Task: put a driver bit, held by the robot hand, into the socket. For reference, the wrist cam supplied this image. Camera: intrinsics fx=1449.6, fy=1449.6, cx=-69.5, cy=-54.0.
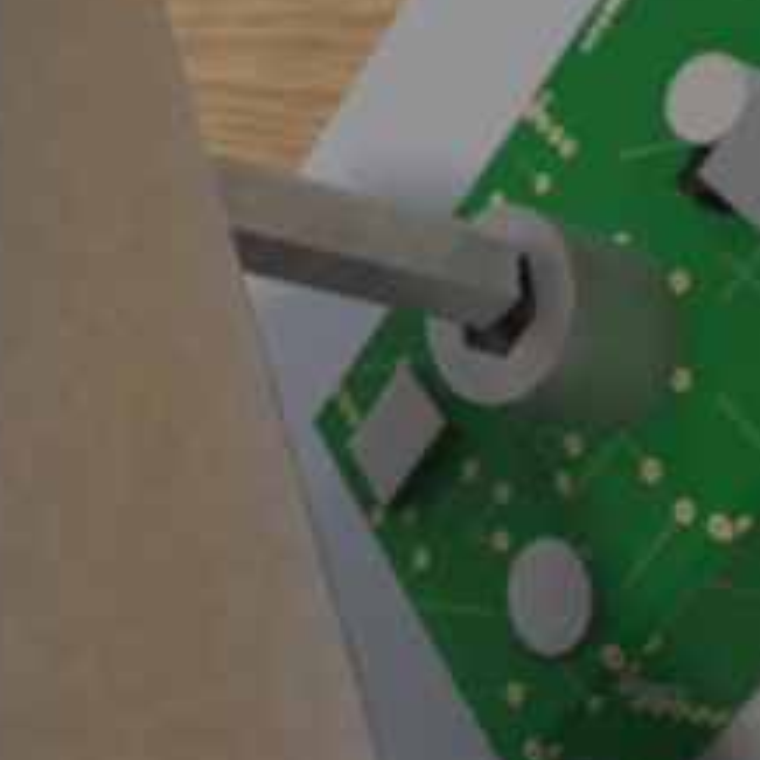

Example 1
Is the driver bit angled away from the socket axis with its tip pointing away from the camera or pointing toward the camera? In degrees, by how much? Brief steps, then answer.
If it were straight, the driver bit would be seen about 49° from end-on
It's seen about 48° from end-on
Its tail end leans 49 - 48 = 1° toward the camera, so its tip points away from the camera
Answer: away, 1 degree
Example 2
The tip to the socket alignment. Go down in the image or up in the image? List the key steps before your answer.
Tip at (489,277), socket at (495,302)
Gap along the axis ≈ 1.4 mm
Pushed straight in, it lands at (504,282)
Its miss has a component of 21.6 px up in the image
Scale that way ≈ 14.45 px/mm
Offset = 21.6 / 14.45 = 1.5 mm
Answer: down
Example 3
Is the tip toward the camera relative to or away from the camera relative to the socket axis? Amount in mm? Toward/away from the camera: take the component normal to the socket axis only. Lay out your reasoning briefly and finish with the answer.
Tip at (489,277), socket at (495,302)
Gap along the axis ≈ 1.4 mm
Pushed straight in, it lands at (504,282)
Its miss has a component of 3.4 px toward the camera
Scale that way ≈ 10.45 px/mm
Offset = 3.4 / 10.45 = 0.3 mm
Answer: toward, 0.3 mm
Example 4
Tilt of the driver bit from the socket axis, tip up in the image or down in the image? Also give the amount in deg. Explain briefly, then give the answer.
Tip at (489,277)
10 mm back along its center line: (372,248)
If it were straight, that would be at (373,240)
The difference has a component of 8.6 px down in the image
At about 14.97 px/mm, that's 8.6 / 14.97 = 0.6 mm
Its tail end leans asin(0.6 / 10) = 3° that way, so its tip points up in the image
Answer: up, 3 degrees
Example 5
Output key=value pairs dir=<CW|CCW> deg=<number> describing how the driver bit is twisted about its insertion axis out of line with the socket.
dir=CW deg=14
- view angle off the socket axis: 48 degrees
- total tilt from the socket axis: 3 degrees
